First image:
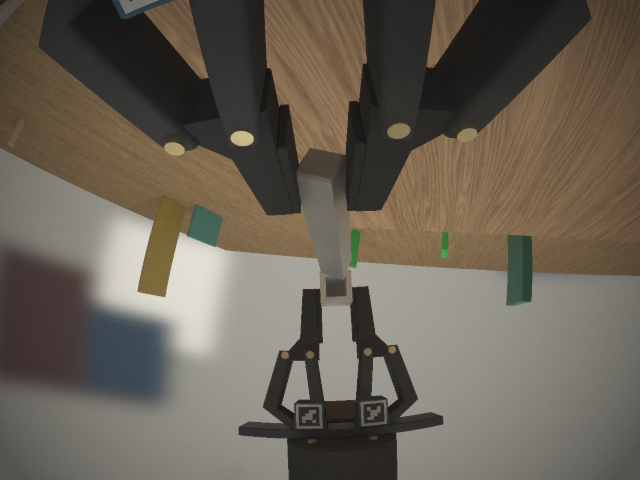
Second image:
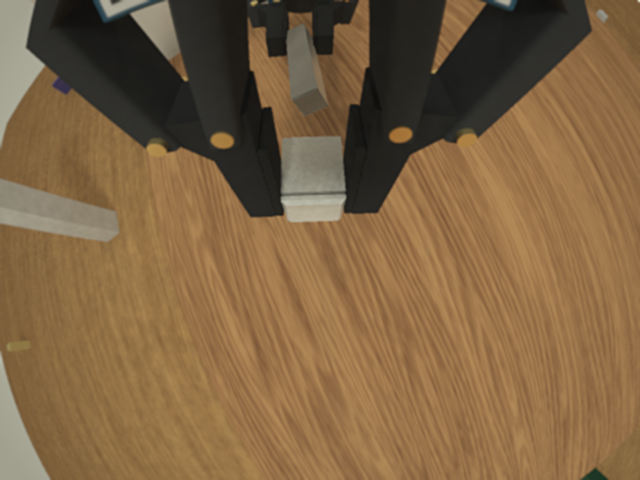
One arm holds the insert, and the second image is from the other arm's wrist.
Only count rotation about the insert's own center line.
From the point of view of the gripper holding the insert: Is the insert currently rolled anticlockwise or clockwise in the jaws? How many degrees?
24° clockwise
